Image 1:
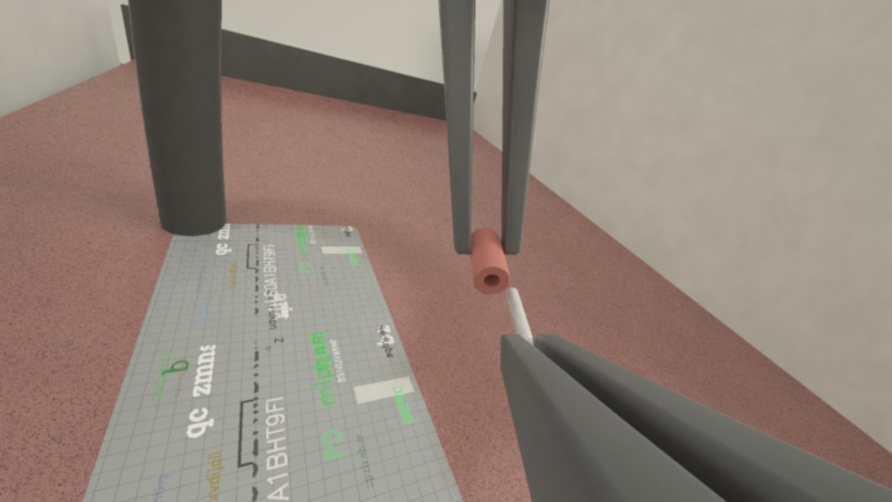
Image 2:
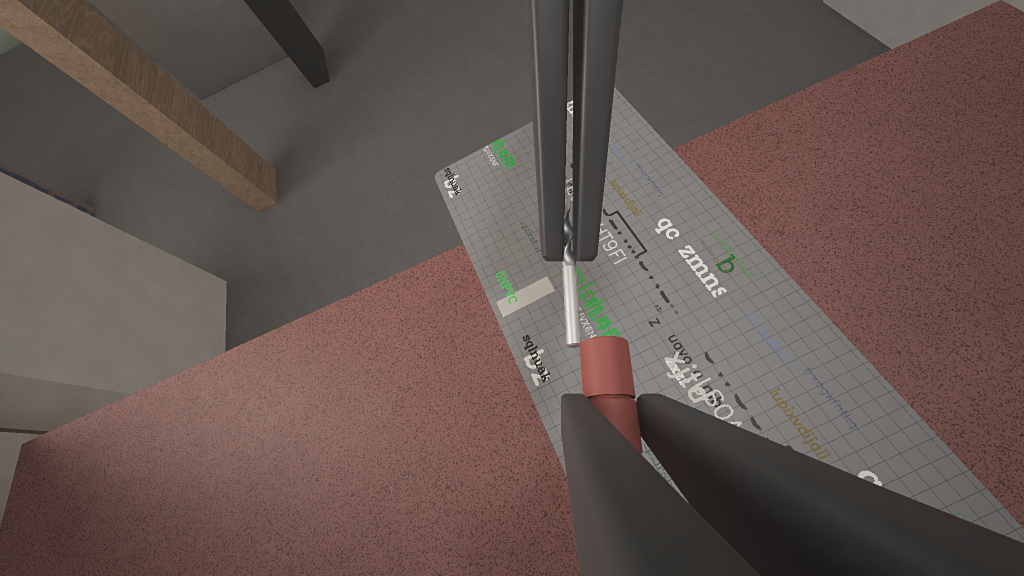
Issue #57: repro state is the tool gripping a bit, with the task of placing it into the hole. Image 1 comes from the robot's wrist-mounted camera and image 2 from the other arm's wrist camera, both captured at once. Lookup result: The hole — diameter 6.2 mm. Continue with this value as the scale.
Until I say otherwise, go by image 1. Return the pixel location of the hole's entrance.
[491, 281]

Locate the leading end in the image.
[511, 291]

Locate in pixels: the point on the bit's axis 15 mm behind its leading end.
[518, 317]

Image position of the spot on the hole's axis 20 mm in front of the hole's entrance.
[499, 318]

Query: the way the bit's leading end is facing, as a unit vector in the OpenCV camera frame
[-0.01, -0.49, 0.87]

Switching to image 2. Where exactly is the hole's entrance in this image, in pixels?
[603, 343]

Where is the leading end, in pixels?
[574, 346]

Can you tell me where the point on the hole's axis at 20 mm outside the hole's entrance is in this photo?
[597, 280]

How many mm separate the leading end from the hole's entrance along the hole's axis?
0.4 mm

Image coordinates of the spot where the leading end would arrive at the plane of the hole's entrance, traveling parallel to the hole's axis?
[574, 347]

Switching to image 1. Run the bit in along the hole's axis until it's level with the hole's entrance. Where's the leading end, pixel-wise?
[511, 291]

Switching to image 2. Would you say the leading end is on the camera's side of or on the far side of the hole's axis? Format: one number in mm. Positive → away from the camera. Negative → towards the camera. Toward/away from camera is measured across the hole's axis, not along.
3.2

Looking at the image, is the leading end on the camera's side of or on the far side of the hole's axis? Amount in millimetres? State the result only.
3.2 mm to the far side

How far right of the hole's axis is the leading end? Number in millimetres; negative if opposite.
-8.5

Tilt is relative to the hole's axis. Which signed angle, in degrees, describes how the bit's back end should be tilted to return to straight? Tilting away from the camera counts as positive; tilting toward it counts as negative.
+3°

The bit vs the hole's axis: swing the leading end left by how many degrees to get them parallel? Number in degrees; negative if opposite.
0

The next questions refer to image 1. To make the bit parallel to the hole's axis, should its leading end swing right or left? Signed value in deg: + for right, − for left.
1

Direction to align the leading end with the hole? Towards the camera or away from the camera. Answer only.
towards

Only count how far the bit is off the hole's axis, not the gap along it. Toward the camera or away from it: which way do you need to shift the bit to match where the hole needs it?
Toward

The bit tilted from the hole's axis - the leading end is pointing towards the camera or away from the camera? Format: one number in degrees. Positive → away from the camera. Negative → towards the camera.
3

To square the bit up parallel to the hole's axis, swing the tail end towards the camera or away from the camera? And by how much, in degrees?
3 degrees away
